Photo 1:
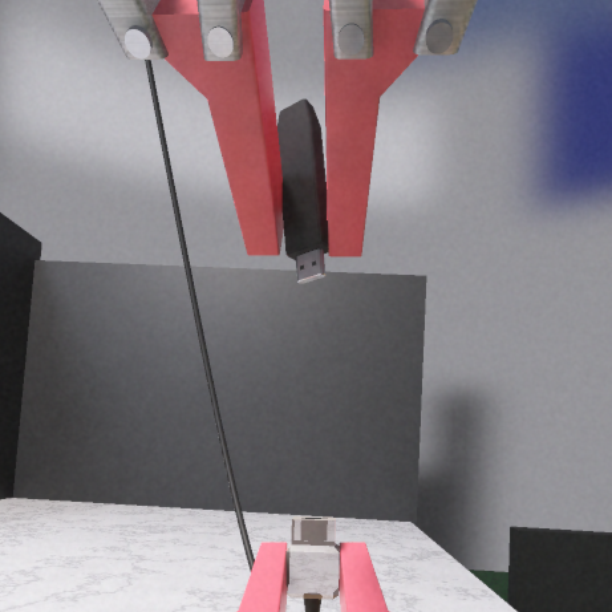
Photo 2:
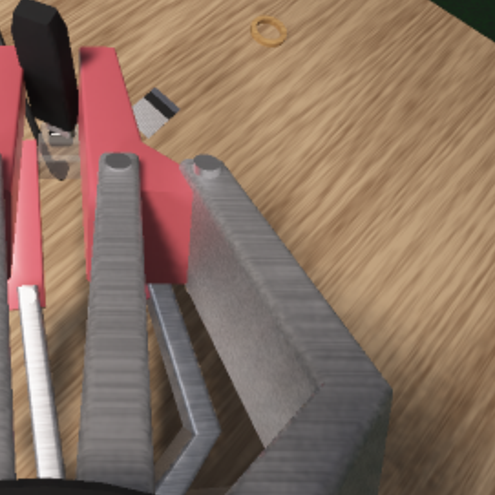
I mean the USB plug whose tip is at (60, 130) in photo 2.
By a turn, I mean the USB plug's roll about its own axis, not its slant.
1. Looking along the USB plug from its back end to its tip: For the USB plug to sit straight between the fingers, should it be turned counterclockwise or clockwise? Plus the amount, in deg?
counterclockwise, 27 degrees
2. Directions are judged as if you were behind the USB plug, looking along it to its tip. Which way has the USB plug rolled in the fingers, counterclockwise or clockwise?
clockwise
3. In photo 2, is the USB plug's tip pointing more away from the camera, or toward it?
away
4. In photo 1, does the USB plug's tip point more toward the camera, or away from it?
toward
